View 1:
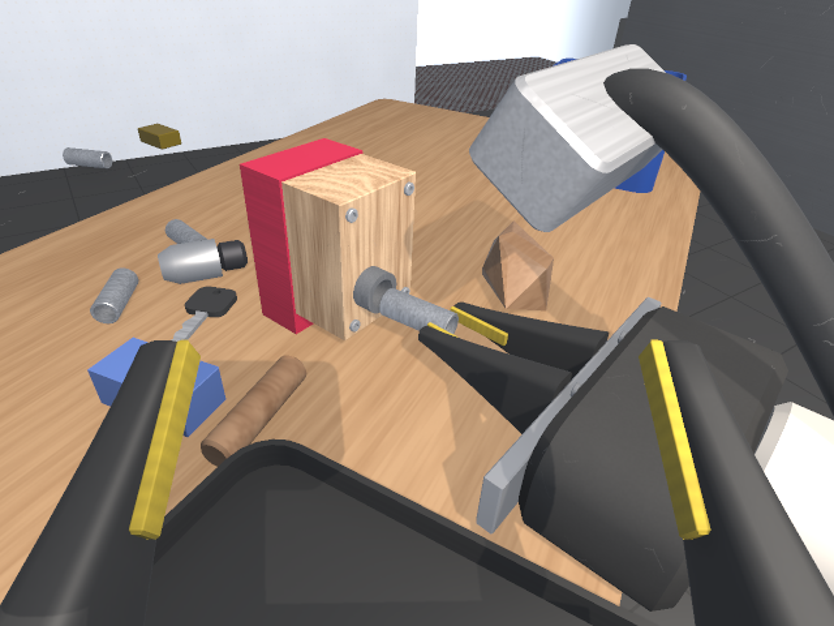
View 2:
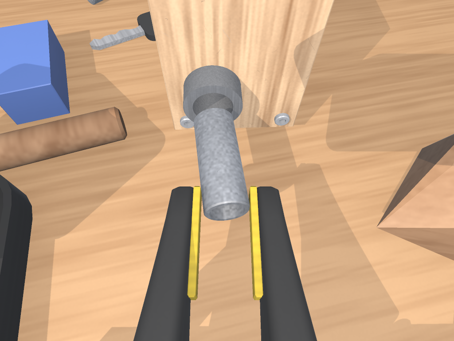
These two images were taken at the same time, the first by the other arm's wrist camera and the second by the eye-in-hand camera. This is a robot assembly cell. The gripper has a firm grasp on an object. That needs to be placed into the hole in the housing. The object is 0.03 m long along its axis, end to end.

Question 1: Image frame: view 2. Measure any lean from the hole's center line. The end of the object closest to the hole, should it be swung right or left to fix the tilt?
It should be swung right.

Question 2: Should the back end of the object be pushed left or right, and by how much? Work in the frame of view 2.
Left, 5°

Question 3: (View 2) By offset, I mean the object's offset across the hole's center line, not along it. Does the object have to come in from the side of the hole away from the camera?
Yes

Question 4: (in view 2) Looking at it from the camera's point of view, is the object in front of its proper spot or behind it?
behind

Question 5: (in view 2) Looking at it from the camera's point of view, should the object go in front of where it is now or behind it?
front
